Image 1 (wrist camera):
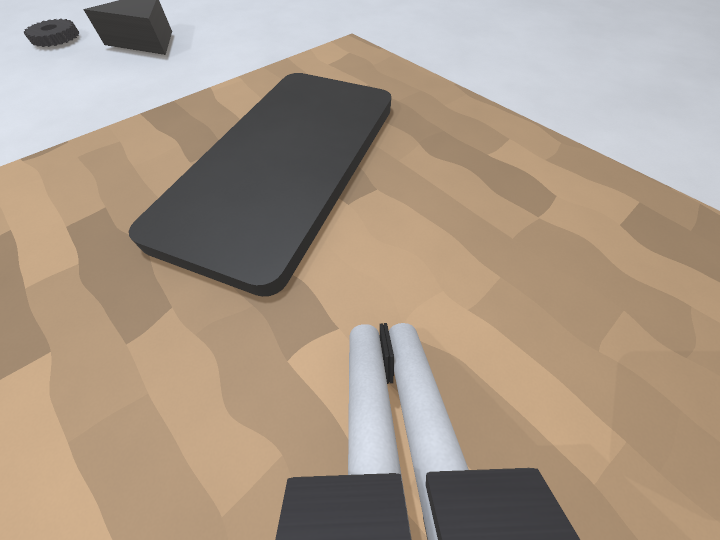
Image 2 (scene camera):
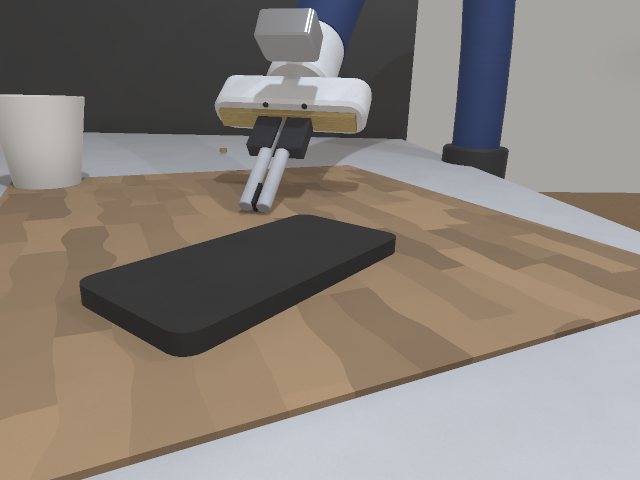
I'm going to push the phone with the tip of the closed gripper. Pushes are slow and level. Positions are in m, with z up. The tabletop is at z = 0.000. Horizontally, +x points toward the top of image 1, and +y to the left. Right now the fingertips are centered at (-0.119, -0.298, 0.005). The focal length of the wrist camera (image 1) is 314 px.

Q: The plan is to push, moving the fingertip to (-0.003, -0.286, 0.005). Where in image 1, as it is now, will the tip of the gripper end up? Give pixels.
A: (353, 142)

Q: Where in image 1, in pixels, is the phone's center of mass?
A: (285, 157)

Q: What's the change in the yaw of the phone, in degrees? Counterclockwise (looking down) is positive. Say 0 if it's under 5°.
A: 11
